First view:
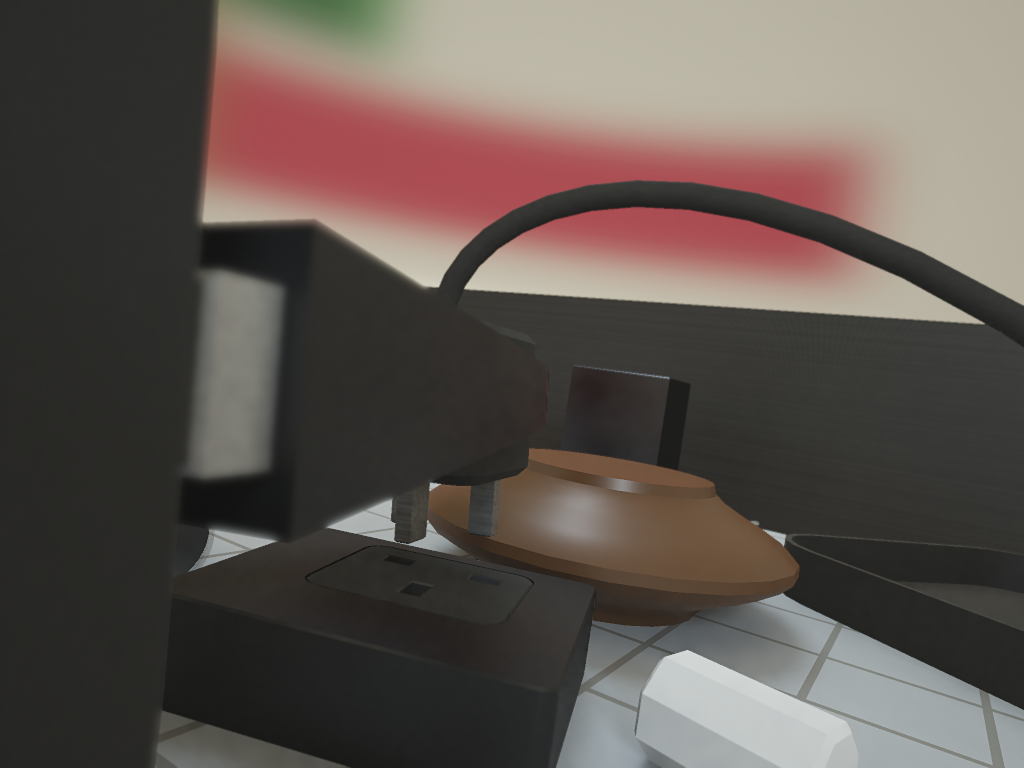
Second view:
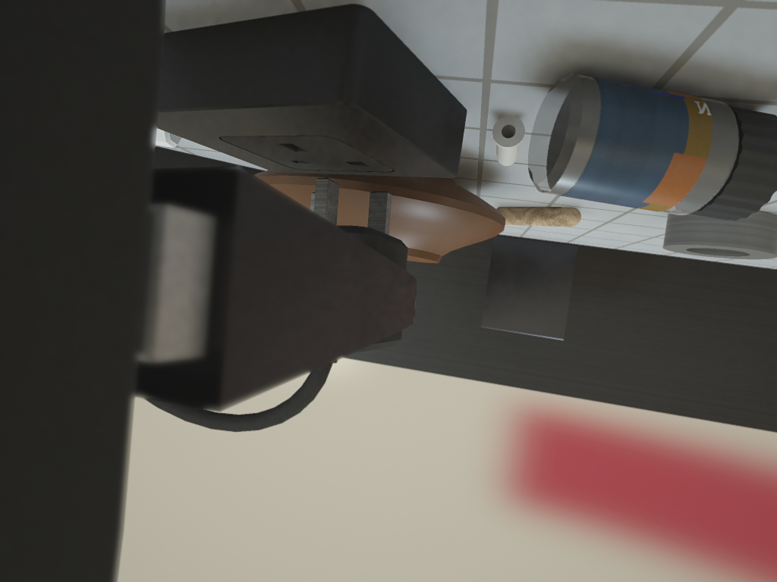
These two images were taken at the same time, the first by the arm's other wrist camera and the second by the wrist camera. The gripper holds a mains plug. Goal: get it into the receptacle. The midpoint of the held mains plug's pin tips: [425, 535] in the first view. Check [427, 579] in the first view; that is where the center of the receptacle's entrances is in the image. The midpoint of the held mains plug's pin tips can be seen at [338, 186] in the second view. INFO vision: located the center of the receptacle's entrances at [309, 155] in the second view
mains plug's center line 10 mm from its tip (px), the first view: [428, 493]
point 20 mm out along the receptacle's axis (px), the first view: [440, 492]
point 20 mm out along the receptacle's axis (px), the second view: [300, 219]
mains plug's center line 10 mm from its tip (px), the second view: [336, 217]
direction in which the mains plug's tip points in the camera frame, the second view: [0.07, -1.00, 0.02]
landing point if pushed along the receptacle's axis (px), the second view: [341, 164]
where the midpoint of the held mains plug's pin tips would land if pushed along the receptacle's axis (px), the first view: [420, 564]
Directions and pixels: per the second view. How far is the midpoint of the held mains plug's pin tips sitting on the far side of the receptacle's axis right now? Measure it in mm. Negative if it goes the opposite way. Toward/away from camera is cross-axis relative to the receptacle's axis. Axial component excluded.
4.8
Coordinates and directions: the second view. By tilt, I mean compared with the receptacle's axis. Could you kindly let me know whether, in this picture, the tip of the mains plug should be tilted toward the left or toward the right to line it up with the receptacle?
The tip should be tilted toward the right.
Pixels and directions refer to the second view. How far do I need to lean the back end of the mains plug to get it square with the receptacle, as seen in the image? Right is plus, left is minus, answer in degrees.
-4°
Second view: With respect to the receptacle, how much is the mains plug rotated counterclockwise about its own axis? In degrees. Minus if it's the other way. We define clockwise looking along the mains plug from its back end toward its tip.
-8
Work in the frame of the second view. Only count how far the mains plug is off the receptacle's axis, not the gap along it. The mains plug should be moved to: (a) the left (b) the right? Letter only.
a
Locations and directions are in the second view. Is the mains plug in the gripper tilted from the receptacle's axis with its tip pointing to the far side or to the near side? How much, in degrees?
3 degrees to the far side
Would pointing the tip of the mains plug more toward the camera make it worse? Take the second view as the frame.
No
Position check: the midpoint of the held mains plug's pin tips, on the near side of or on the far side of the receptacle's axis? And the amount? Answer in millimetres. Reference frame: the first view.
11.3 mm to the far side
